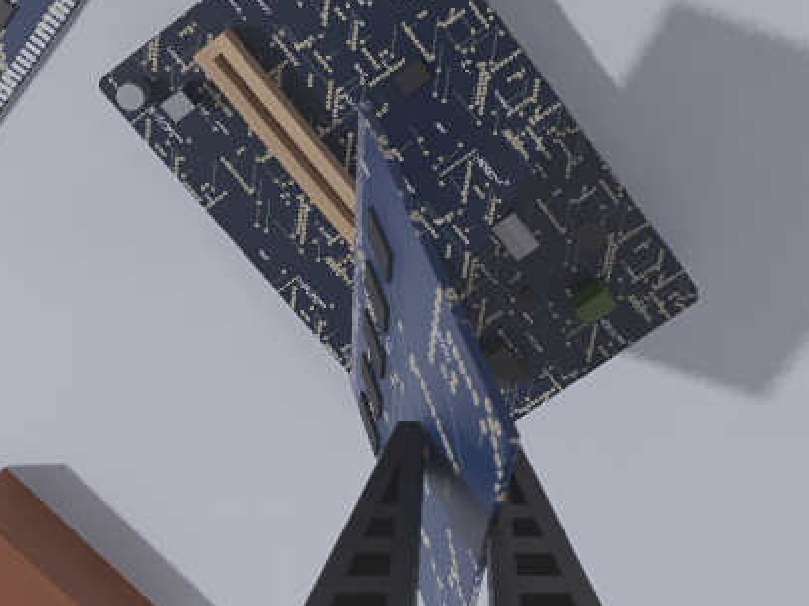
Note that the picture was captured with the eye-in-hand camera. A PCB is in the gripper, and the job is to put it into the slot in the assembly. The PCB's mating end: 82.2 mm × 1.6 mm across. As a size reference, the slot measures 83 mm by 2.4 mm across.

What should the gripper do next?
Swing the PCB's tail end 24.0° left and 24.7° towards the camera, pivoting on its leading end. Roll it 36.2° counterclockwise, as seen from its tail end. Shift the PCB 5.7 mm left. Then guide it straight in.
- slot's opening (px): [339, 204]
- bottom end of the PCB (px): [357, 261]
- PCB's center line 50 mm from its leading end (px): [446, 496]
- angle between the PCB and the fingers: 35.5°
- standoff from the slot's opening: 29.9 mm
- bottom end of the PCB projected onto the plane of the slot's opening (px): [365, 208]
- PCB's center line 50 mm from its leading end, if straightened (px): [336, 398]
